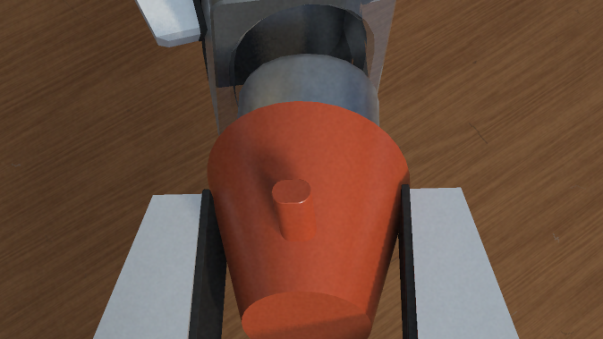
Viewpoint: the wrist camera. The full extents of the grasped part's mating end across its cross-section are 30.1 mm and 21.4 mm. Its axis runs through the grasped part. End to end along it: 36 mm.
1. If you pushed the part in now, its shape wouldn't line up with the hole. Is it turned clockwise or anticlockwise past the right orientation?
It's turned anticlockwise past it.
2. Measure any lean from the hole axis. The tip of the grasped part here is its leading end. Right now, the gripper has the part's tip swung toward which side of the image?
Right
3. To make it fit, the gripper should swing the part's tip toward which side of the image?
Left
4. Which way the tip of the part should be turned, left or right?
It should be turned to the left.
